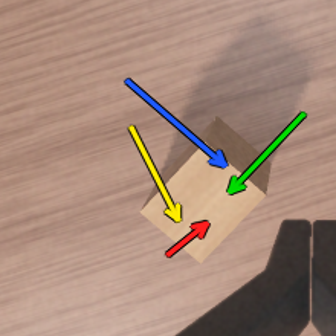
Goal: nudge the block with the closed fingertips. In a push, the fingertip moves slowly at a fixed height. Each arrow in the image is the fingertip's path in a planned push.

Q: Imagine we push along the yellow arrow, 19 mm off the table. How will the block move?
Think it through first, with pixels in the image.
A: The push goes from [131, 127] to [178, 219].
In the image, it goes mostly down.
The center of mass is at [209, 186].
The push's line passes left of the center of mass.
Pushing down, left of the center of mass, turns it counterclockwise.
Answer: It slides, and turns counterclockwise by about 45° (seen from above).
